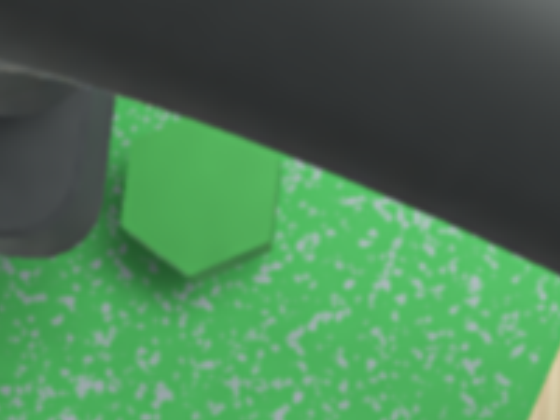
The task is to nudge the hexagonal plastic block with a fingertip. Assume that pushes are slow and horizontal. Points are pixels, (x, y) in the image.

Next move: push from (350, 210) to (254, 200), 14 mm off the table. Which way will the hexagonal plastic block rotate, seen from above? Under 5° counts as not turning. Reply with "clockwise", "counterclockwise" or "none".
none
